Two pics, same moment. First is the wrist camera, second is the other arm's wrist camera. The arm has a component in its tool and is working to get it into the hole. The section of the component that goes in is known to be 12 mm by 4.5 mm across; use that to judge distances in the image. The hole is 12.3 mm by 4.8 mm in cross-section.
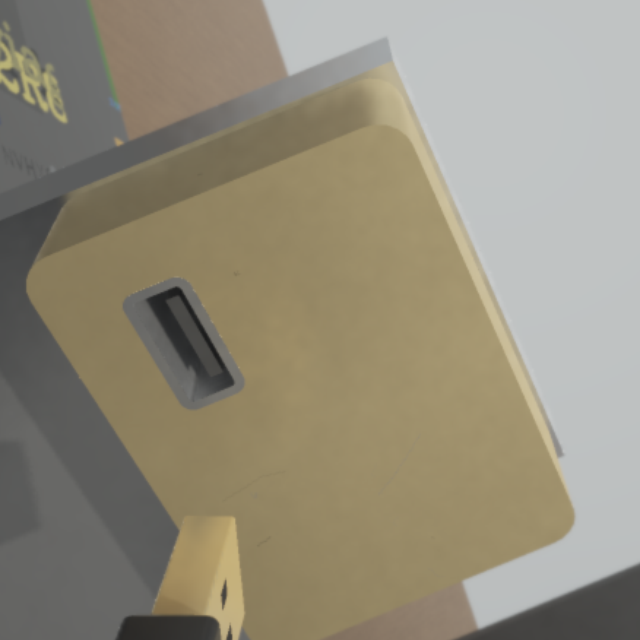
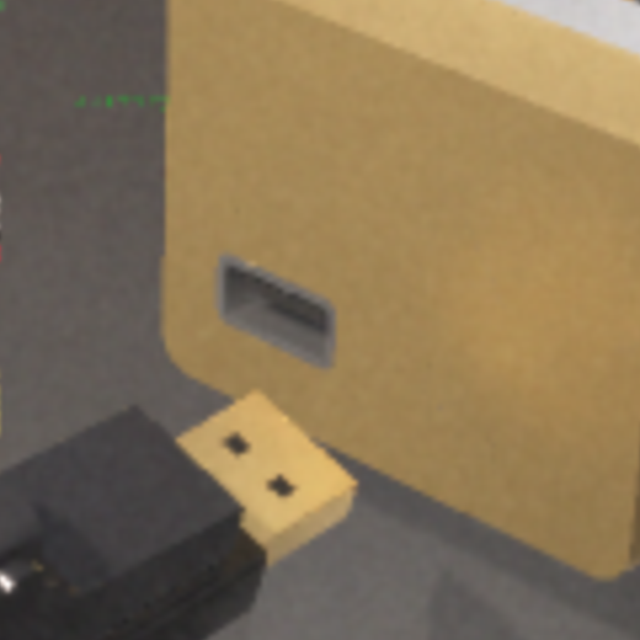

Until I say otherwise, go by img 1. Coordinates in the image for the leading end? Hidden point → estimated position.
(215, 565)
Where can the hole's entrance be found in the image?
(185, 345)
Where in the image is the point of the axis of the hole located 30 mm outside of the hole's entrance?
(136, 582)
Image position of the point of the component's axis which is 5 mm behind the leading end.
(202, 610)
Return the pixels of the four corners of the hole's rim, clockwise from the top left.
(131, 304), (179, 284), (236, 384), (191, 402)
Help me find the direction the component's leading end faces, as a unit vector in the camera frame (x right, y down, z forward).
[-0.01, -0.39, 0.92]
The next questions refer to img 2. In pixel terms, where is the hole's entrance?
(275, 311)
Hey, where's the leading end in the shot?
(303, 452)
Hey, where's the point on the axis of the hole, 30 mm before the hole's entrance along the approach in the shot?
(13, 418)
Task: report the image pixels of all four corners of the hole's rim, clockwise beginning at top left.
(225, 262), (328, 310), (325, 360), (224, 312)
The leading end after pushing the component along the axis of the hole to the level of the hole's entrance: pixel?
(405, 406)
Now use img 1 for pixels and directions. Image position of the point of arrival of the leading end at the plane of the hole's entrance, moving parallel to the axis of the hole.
(226, 474)
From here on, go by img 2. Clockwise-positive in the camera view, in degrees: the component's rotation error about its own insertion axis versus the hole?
21.2°
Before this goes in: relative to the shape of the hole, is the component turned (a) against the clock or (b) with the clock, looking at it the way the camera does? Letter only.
b
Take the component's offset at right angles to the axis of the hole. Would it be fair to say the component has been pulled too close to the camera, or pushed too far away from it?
pulled
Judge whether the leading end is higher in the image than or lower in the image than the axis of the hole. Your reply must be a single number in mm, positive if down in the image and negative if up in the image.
11.8
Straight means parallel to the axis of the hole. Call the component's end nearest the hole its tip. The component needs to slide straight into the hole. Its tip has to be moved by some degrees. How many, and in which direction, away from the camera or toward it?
5.8 degrees, away from the camera.
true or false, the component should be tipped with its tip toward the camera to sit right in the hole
false
